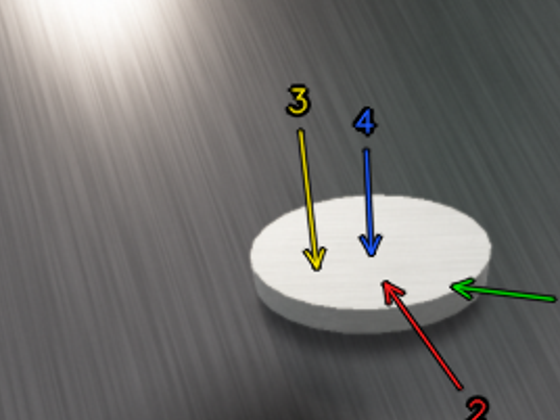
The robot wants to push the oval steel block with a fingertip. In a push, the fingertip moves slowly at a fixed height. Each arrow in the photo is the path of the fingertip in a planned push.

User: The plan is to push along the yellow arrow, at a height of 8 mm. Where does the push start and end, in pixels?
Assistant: From (300, 131) to (316, 267)

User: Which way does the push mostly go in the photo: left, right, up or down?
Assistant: down

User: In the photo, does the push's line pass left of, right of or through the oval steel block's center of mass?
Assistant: Left of it

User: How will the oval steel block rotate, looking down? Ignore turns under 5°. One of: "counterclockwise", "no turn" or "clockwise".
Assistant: counterclockwise
